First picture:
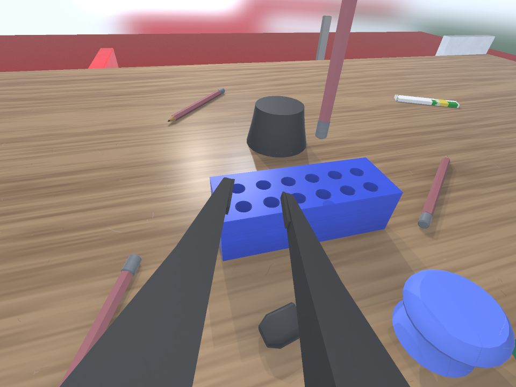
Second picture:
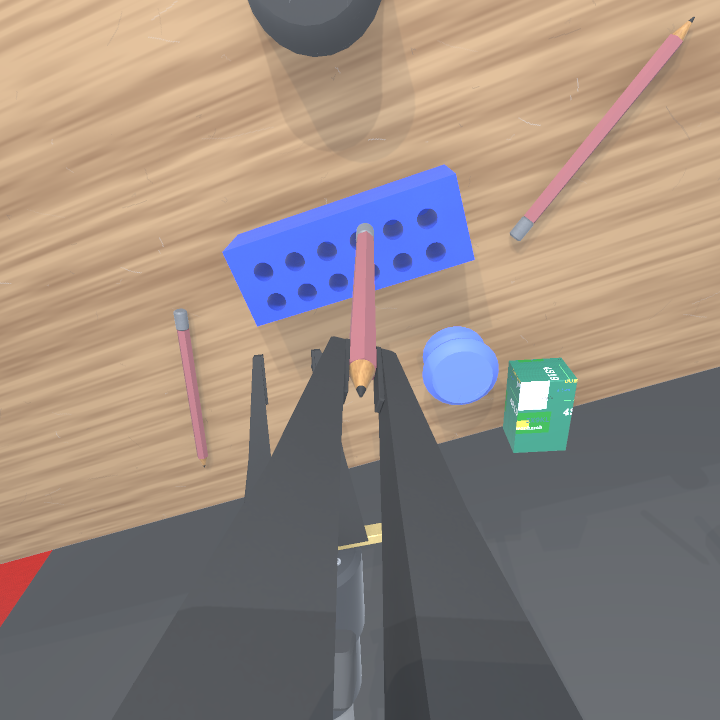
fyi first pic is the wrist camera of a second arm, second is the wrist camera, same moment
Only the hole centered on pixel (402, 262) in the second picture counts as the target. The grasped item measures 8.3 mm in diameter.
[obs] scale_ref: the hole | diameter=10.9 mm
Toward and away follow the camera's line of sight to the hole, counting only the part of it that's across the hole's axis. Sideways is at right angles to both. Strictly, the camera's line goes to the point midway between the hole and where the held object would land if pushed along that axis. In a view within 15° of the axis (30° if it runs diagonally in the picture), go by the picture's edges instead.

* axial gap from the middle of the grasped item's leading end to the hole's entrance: 27.6 mm
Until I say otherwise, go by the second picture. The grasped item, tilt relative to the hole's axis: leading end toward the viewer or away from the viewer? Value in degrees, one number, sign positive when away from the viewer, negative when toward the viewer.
-3
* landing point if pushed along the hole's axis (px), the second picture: (364, 218)
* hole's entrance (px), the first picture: (347, 190)
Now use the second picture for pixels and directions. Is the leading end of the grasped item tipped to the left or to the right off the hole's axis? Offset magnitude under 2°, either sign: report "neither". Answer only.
neither
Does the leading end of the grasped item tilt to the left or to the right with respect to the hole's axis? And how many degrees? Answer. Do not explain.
right, 1°
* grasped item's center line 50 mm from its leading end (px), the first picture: (336, 60)
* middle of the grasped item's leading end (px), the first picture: (320, 136)
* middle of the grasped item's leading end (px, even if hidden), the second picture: (365, 231)
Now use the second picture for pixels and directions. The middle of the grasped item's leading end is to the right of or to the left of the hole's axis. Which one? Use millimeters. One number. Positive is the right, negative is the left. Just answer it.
-16.3
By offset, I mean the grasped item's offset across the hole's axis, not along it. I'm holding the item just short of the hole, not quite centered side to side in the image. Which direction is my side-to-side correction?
Rightward.
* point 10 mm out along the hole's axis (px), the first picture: (351, 178)
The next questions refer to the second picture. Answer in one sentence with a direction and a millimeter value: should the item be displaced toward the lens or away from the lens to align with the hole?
It should be displaced 27.1 mm away from the lens.
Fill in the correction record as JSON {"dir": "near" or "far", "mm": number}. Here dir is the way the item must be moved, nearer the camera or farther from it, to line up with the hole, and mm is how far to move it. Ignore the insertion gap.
{"dir": "far", "mm": 27.1}
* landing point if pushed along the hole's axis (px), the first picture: (313, 169)
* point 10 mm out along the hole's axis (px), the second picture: (404, 268)
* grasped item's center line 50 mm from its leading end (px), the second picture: (364, 270)
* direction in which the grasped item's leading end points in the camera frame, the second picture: [0.01, -0.53, 0.85]
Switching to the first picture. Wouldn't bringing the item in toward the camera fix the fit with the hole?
Yes
